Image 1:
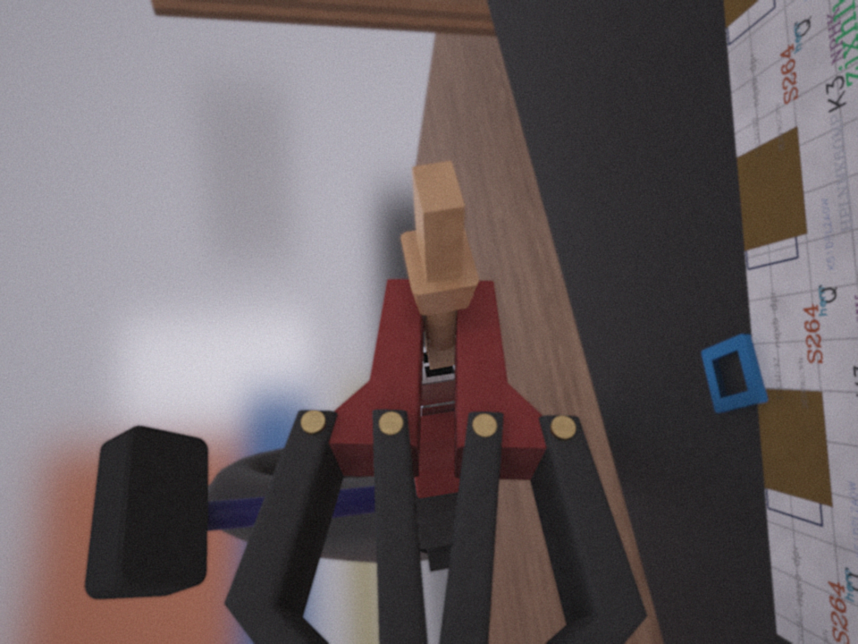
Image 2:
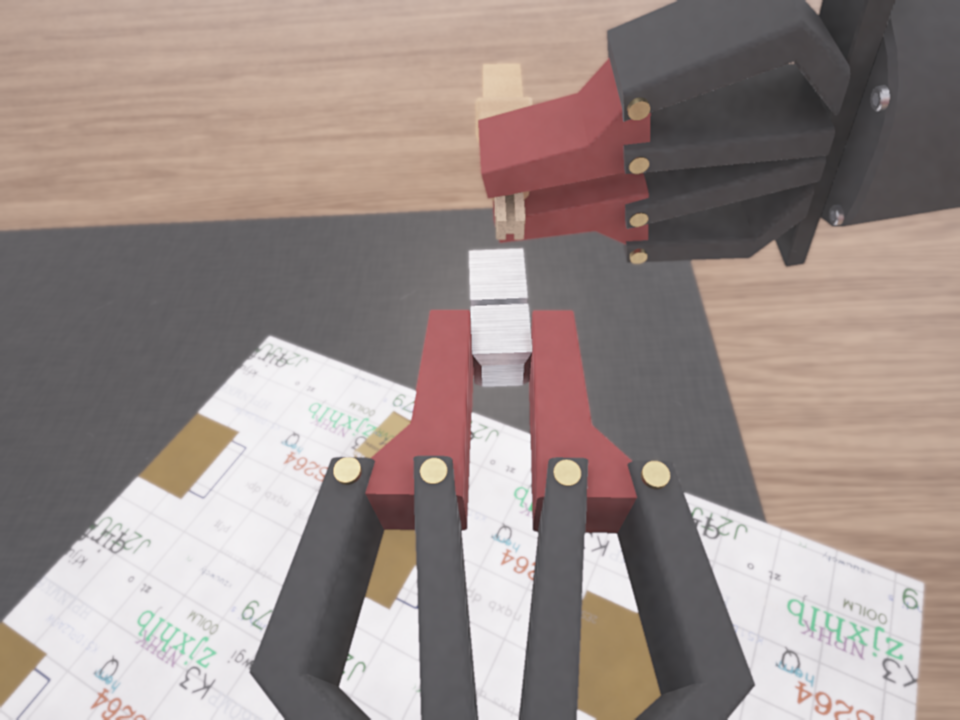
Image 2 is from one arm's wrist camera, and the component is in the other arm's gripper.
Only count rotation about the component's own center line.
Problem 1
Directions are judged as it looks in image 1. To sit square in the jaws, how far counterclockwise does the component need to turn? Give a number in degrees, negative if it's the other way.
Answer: -12
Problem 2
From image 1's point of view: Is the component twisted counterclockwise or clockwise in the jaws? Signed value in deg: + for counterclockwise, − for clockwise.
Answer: 12
